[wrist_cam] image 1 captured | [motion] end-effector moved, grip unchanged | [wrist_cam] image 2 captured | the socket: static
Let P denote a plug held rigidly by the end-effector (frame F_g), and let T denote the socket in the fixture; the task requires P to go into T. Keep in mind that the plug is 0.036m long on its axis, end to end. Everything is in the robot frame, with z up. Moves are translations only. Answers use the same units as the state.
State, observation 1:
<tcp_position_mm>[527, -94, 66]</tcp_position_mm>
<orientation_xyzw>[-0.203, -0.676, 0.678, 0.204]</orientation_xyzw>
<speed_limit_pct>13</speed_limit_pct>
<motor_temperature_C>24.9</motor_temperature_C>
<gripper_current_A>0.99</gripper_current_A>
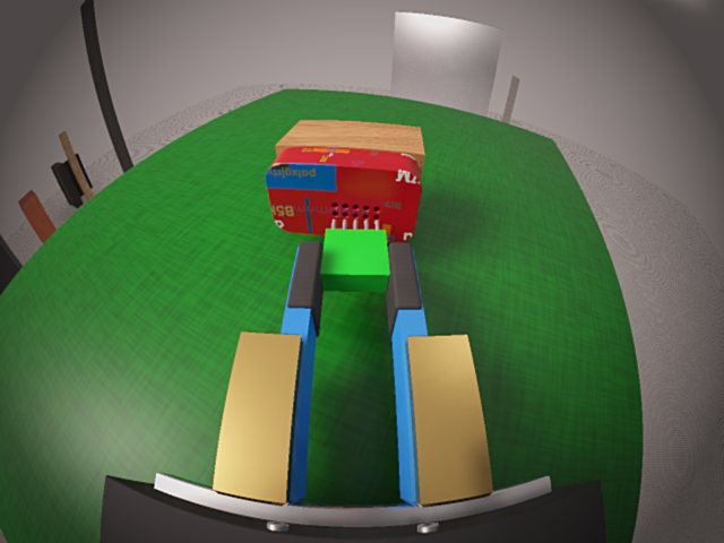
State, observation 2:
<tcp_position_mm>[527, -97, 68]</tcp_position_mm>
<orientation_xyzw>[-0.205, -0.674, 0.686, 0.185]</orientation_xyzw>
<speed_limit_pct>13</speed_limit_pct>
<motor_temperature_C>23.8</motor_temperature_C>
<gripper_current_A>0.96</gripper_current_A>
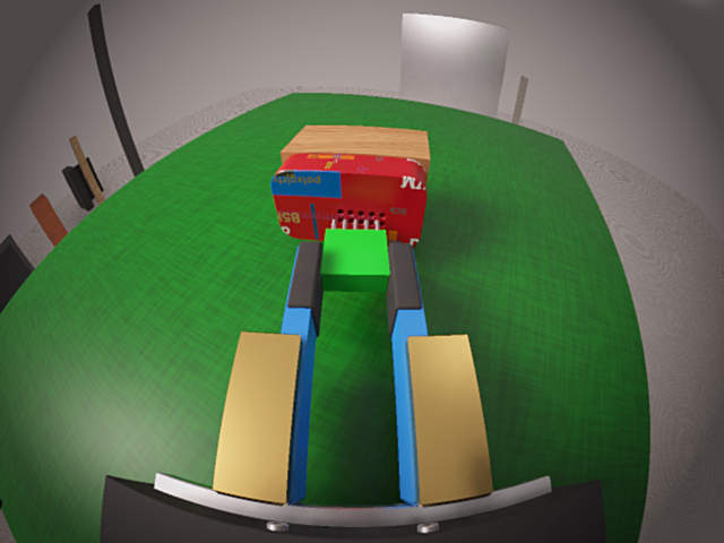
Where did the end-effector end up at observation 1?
[527, -94, 66]
